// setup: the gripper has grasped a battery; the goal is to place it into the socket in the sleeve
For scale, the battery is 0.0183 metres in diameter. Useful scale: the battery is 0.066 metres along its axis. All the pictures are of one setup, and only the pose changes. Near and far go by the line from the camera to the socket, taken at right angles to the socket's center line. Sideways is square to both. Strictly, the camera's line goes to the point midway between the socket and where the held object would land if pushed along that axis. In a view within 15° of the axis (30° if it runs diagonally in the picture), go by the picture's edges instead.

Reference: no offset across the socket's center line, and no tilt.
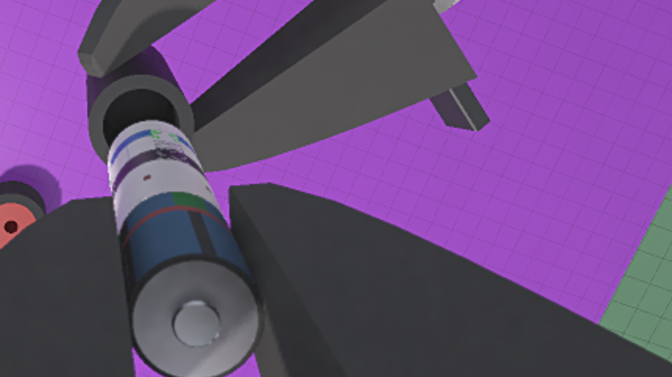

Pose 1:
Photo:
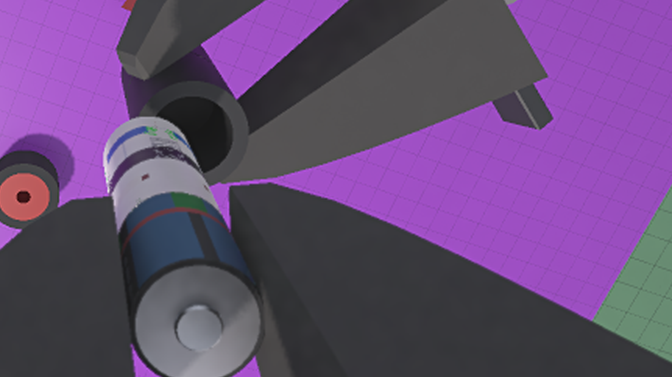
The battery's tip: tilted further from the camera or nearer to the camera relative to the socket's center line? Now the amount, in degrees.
further, 2°

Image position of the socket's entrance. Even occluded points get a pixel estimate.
(191, 136)

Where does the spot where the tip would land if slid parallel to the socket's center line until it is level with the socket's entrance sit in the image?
(141, 137)

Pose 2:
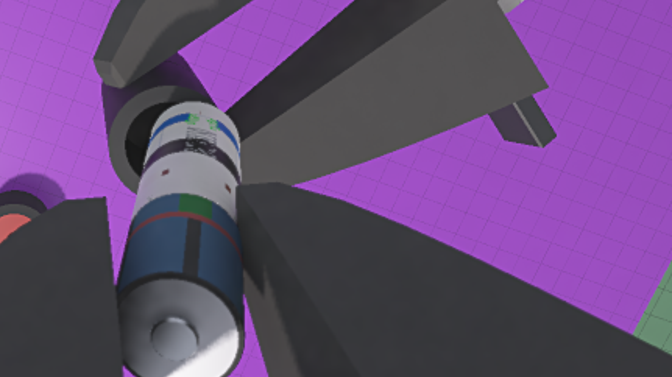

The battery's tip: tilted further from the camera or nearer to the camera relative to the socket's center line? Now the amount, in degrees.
nearer, 2°

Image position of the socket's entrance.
(169, 145)

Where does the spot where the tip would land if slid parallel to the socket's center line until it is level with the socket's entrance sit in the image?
(193, 139)

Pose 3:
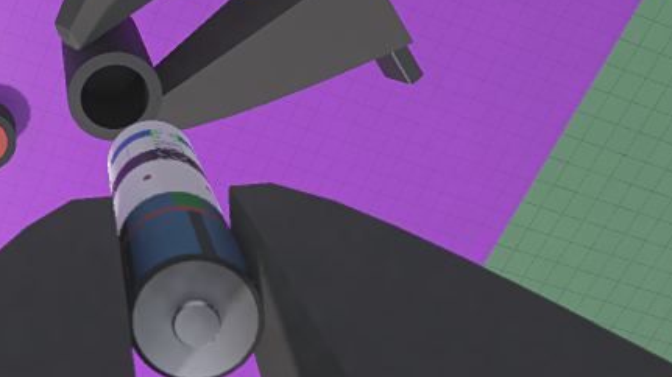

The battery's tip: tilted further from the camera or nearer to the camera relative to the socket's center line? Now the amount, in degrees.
further, 8°

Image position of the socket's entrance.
(114, 97)

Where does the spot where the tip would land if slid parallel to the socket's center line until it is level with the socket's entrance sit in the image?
(125, 78)

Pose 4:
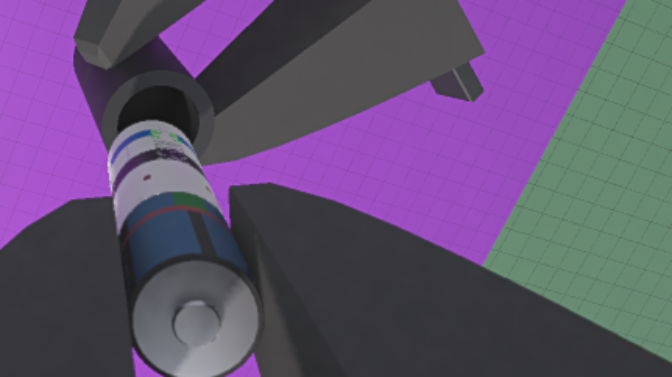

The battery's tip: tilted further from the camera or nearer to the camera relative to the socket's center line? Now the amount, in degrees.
further, 9°

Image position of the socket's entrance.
(158, 125)

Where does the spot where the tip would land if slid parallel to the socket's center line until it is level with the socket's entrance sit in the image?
(140, 141)

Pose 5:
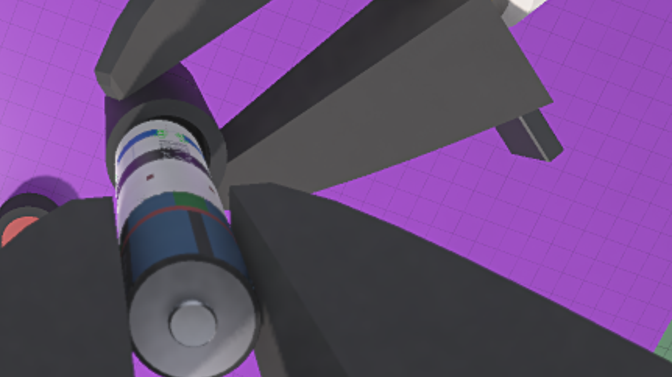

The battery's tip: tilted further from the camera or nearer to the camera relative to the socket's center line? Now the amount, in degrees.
0°

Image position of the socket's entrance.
(166, 158)

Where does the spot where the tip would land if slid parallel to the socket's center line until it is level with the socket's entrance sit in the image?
(157, 159)

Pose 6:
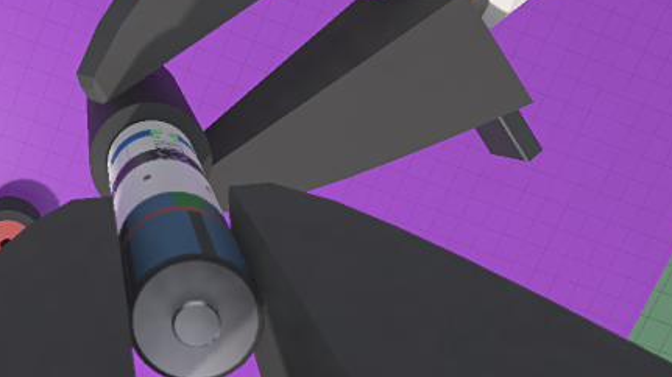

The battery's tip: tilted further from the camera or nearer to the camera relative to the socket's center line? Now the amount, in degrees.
0°

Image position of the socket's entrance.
(150, 162)

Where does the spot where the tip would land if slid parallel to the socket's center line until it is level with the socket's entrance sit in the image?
(151, 162)

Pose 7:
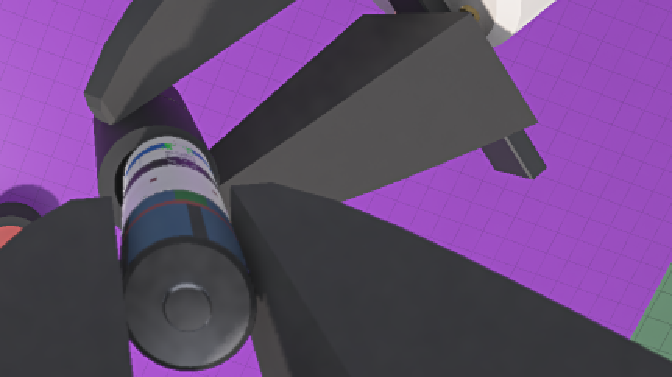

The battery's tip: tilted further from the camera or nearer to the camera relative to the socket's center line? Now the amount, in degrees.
further, 6°

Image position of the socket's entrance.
(158, 184)

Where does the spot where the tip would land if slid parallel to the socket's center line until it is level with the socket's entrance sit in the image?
(167, 177)
